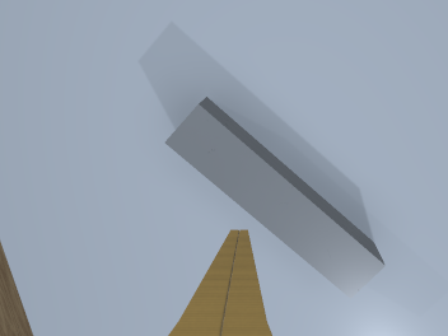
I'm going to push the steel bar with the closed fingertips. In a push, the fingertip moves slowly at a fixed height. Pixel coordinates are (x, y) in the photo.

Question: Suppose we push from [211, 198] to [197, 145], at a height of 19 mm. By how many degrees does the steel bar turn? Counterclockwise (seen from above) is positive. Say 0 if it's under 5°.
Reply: -8
